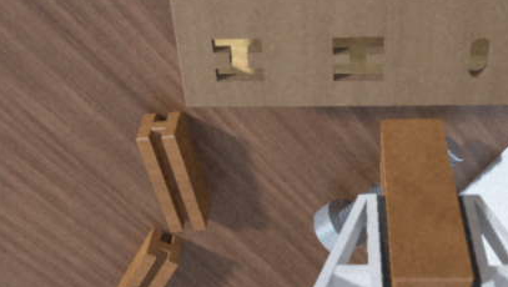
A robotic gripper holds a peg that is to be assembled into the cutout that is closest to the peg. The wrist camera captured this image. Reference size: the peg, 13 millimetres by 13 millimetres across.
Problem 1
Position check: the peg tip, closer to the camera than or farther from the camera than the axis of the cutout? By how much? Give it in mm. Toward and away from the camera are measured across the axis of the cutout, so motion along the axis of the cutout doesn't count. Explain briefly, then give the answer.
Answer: Tip at (410, 142), cutout at (358, 59)
Gap along the axis ≈ 40.2 mm
Pushed straight in, it lands at (398, 51)
Its miss has a component of 4.3 px closer to the camera
Scale that way ≈ 3.17 px/mm
Offset = 4.3 / 3.17 = 1.4 mm
Final answer: closer, 1.4 mm
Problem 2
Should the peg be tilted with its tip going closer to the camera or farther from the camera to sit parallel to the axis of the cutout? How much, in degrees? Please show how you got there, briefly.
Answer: Tip at (410, 142)
30 mm back along its center line: (422, 240)
If it were straight, that would be at (423, 240)
The difference has a component of 0.0 px farther from the camera
At about 3.9 px/mm, that's 0.0 / 3.9 = 0.0 mm
Its tail end leans asin(0.0 / 30) = 0° that way
Final answer: 0 degrees
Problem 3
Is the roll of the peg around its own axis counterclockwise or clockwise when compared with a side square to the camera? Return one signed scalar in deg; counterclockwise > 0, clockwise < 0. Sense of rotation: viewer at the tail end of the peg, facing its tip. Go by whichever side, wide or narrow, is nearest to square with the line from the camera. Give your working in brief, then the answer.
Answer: Across its tip, its midline runs from (382, 142) to (437, 141)
Square to the camera, that would run from (383, 145) to (437, 138)
So it's rolled about 8° clockwise
Final answer: -8
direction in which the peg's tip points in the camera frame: [0.02, -0.52, 0.85]
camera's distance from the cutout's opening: 19.1 cm
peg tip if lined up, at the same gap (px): (361, 150)
